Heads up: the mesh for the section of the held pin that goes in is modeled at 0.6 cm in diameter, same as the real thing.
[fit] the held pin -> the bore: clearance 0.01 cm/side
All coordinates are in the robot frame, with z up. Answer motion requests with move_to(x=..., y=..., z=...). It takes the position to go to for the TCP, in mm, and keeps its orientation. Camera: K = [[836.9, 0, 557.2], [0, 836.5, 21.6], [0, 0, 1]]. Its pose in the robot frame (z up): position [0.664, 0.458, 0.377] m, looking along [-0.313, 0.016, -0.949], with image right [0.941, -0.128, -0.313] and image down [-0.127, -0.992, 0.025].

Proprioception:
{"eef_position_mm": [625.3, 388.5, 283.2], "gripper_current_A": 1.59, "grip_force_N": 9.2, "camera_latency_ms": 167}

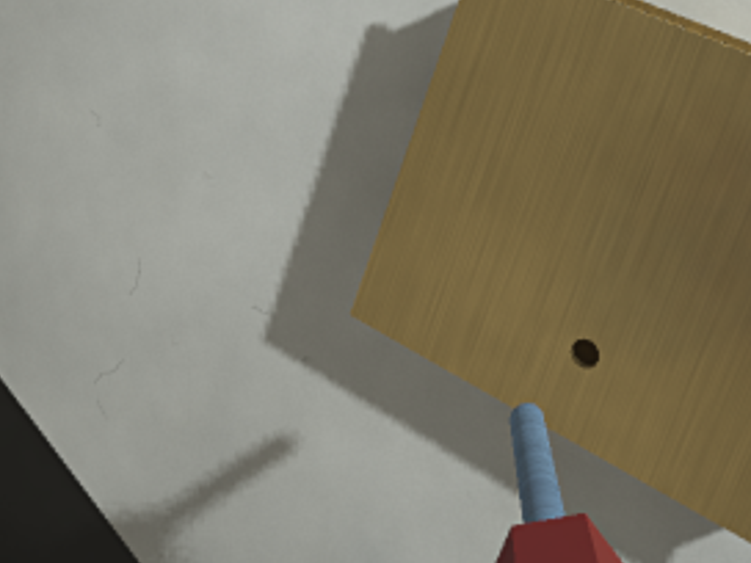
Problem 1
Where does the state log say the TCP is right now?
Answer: [625.3, 388.5, 283.2]
